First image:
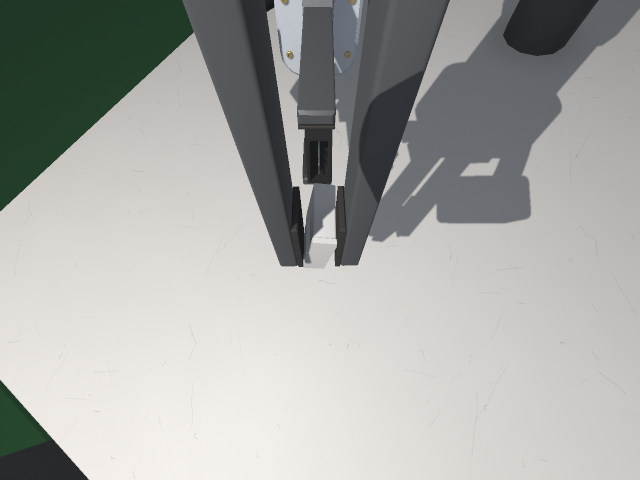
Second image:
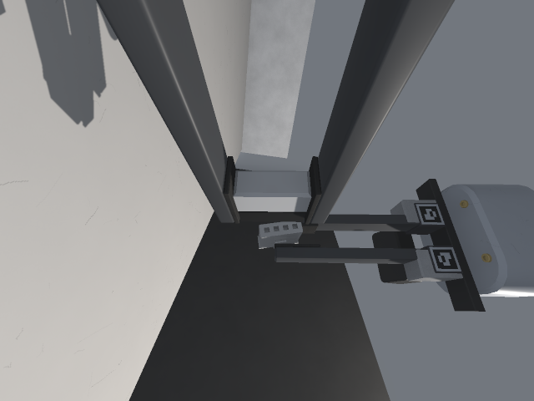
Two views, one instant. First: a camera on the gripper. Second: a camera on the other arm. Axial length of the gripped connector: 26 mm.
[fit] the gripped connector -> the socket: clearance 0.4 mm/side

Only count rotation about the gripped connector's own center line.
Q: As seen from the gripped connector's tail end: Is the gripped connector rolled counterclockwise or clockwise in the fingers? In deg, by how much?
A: 10 deg clockwise

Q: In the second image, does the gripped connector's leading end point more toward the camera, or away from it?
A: toward

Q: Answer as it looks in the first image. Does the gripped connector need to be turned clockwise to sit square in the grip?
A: no
